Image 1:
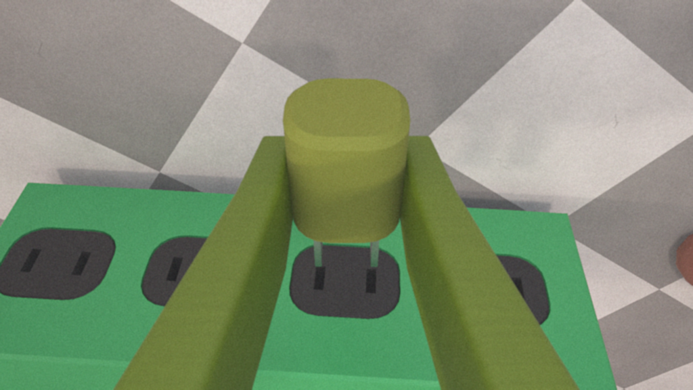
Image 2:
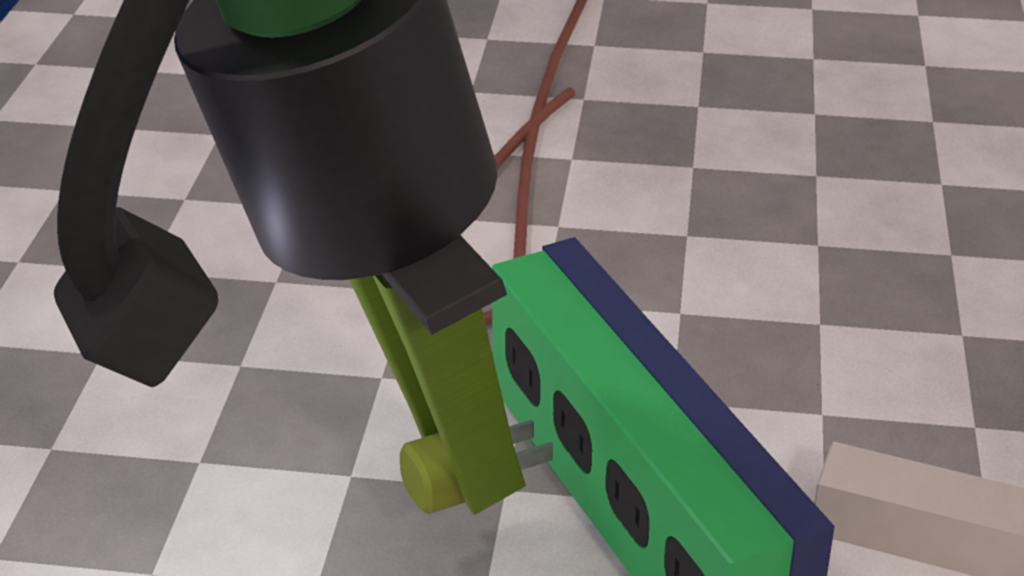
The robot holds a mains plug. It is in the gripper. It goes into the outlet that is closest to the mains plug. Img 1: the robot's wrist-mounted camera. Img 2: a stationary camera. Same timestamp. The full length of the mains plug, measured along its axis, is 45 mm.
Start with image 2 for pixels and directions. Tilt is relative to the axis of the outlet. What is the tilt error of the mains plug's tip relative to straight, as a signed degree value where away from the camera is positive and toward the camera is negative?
+2.4°
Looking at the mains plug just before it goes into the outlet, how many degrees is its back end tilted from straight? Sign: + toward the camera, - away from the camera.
+2.4°
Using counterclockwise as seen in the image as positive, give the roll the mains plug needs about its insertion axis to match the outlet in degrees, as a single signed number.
-3.0
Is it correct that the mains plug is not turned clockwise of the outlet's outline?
Yes
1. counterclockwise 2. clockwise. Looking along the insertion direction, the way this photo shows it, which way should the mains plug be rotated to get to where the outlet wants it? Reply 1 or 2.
2
